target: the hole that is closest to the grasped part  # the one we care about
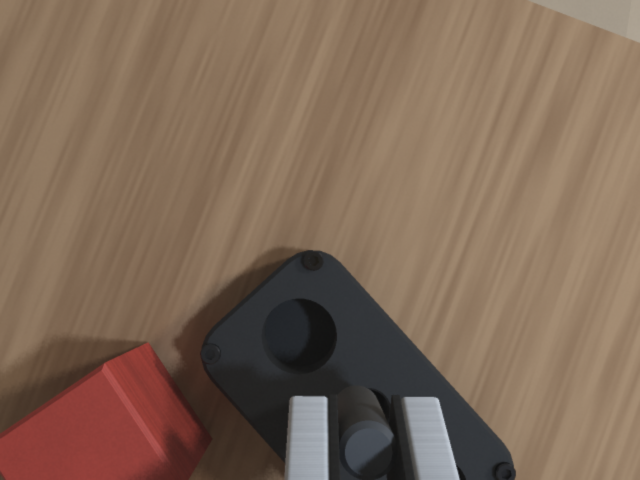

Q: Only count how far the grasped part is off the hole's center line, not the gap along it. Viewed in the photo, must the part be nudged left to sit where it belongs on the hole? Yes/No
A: No

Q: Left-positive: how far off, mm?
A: 3.9 mm

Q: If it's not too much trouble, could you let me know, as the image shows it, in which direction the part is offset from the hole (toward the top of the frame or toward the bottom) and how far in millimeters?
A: Toward the top of the frame, 3.2 mm

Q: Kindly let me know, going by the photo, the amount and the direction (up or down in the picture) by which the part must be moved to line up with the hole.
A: Down, 3.2 mm
